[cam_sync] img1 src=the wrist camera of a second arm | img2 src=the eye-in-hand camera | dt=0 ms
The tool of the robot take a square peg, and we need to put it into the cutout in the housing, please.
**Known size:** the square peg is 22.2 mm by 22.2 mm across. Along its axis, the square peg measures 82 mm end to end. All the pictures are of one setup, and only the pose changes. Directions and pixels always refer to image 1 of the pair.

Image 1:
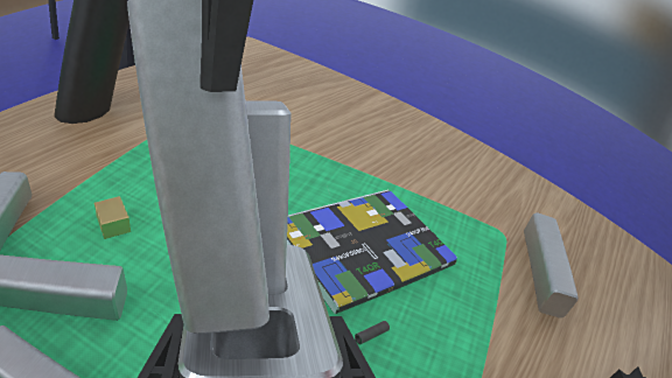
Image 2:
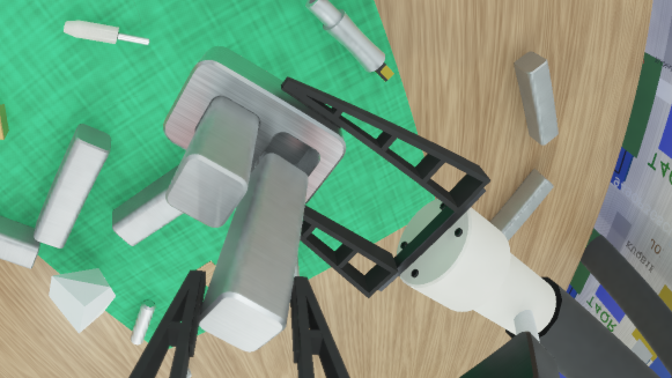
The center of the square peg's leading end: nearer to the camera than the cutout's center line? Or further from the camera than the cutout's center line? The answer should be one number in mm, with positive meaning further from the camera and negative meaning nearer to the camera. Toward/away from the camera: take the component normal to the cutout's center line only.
0.8
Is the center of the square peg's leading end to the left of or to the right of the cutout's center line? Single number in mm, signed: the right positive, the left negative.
-7.0
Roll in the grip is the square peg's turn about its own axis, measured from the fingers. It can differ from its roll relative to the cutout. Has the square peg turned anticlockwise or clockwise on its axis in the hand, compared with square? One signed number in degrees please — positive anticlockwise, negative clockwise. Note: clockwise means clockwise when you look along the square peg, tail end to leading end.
-29
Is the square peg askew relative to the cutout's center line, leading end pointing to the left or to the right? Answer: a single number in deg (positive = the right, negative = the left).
7
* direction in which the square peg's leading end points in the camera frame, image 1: [0.11, 0.92, 0.38]
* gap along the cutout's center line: 6.4 mm

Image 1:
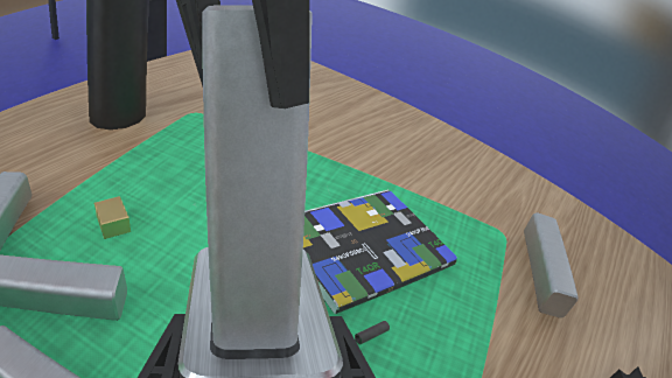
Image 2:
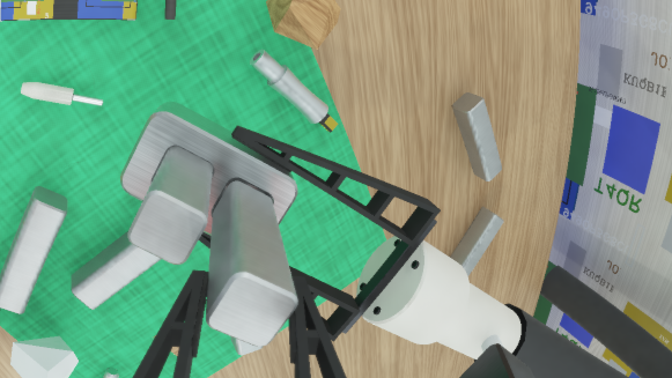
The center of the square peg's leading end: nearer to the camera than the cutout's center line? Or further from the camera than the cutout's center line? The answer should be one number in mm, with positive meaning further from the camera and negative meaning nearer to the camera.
0.0
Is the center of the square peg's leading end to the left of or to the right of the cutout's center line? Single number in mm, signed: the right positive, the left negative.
0.1
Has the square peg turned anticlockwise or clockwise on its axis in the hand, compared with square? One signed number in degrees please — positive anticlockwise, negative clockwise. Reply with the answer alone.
-27
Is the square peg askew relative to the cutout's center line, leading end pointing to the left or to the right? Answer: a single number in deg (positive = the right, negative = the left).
0
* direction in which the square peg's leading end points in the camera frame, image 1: [-0.01, 0.91, 0.42]
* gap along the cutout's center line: 1.4 mm

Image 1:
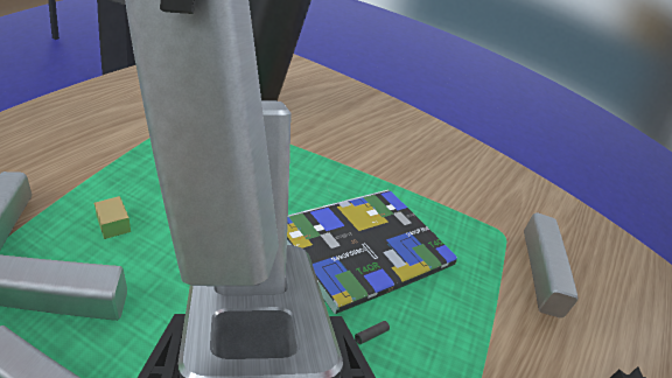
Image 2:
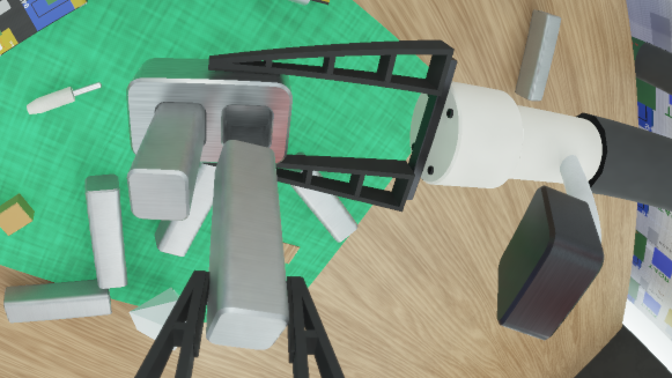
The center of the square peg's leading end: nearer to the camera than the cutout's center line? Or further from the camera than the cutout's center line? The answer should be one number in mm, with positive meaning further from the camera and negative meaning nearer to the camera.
0.4
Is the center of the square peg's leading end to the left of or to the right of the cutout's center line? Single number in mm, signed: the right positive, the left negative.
-5.6
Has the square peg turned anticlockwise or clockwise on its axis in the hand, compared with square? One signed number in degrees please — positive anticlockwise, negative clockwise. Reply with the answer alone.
-15
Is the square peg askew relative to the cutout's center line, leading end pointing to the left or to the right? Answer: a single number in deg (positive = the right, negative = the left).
7
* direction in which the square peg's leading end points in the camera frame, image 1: [0.12, 0.88, 0.46]
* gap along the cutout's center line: 21.0 mm

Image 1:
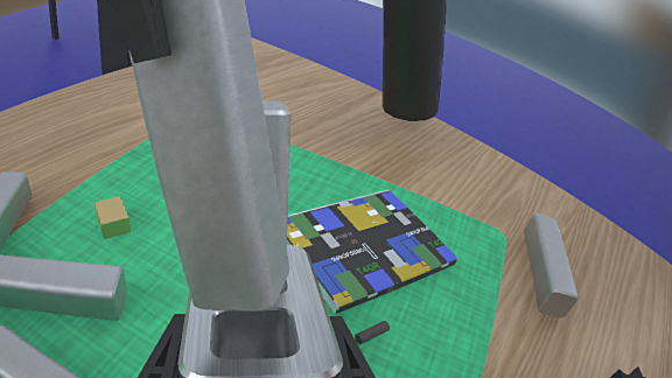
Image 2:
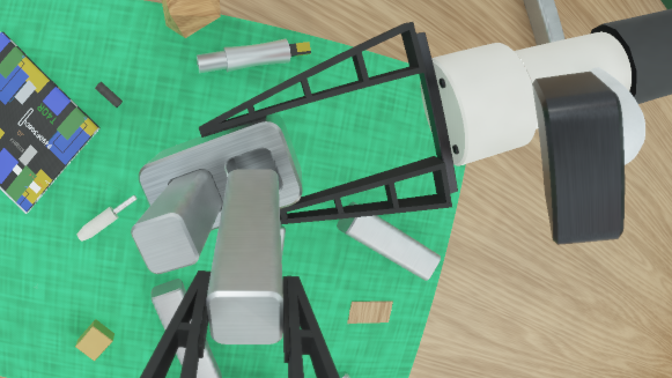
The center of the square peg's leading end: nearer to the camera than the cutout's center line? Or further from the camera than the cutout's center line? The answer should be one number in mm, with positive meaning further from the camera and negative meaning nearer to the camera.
-0.2
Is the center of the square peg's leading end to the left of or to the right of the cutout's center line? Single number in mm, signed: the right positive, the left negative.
-2.8
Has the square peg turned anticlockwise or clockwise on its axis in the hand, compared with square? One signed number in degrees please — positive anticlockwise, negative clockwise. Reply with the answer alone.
5
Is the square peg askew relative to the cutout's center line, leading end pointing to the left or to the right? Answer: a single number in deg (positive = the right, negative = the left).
10
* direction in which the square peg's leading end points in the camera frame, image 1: [0.17, 0.89, 0.43]
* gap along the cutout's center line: 14.1 mm

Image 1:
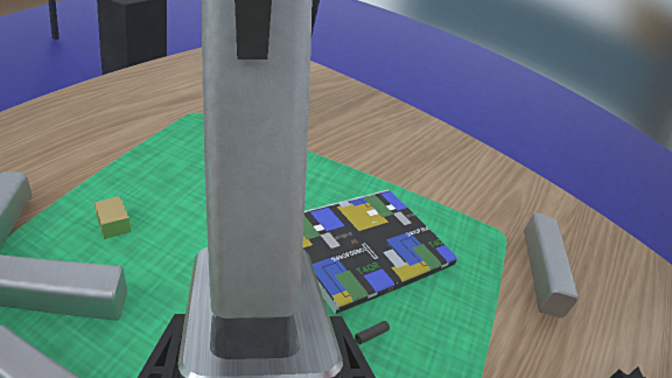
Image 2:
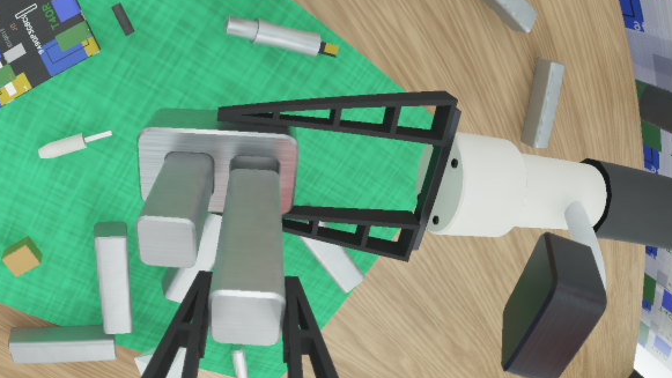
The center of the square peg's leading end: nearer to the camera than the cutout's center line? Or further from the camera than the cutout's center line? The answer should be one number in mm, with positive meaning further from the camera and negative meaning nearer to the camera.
0.0
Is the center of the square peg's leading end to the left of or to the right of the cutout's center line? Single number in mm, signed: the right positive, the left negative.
0.0
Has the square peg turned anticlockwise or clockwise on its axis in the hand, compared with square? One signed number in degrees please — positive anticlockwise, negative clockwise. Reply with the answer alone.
0
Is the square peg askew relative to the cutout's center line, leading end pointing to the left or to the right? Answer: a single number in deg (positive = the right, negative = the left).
0
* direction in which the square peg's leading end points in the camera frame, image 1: [-0.01, 0.91, 0.42]
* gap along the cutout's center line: 11.5 mm
